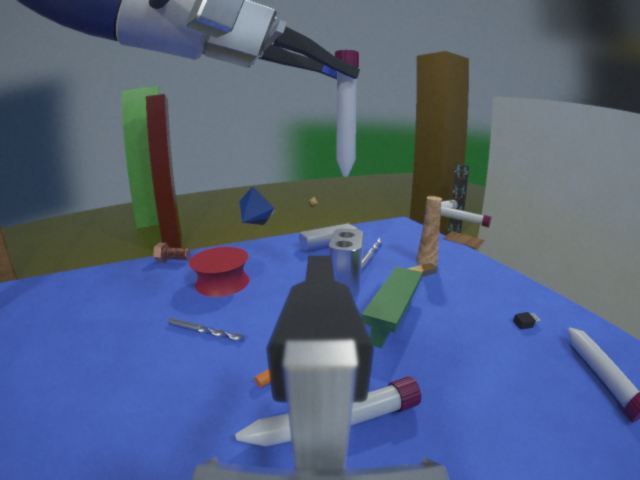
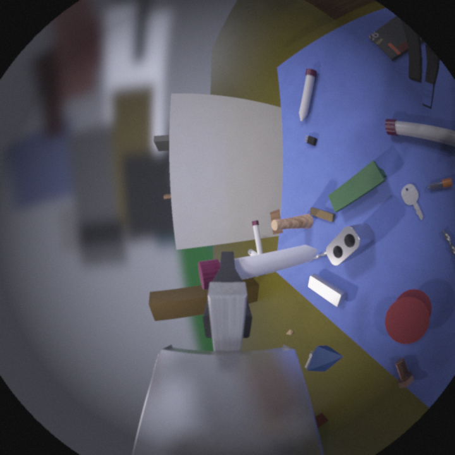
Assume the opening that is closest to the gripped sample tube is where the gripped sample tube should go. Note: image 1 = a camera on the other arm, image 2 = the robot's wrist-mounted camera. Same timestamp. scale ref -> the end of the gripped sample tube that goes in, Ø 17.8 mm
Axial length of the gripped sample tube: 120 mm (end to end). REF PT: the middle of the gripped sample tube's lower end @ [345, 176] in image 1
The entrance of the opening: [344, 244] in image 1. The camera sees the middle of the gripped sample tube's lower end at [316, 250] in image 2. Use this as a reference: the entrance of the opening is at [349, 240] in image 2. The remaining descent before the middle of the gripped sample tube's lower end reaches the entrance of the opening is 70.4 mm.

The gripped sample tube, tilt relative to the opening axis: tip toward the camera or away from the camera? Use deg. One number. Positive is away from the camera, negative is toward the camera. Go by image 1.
0
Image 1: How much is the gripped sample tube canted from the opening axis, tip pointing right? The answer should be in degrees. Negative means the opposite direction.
0
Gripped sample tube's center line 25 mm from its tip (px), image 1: [346, 150]
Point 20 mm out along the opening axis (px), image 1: [344, 225]
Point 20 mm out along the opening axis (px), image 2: [341, 243]
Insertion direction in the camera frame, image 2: [0.95, -0.10, 0.30]
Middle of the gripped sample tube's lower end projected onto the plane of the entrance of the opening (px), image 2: [349, 240]
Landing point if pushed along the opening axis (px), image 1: [344, 244]
